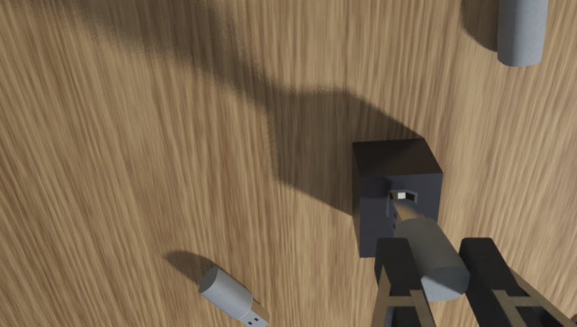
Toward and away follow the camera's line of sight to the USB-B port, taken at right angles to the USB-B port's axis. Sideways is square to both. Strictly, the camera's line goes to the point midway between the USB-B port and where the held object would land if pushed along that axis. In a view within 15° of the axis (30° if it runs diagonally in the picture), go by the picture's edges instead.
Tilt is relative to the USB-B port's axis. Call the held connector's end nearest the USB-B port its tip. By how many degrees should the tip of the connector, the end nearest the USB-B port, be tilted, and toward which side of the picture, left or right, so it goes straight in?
7° to the right
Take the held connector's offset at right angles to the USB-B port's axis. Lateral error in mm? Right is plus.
-0.8 mm
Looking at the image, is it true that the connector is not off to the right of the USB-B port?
Yes
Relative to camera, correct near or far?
Far
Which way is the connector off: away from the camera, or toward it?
toward
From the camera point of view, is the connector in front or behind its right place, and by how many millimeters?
In front, 1.7 mm
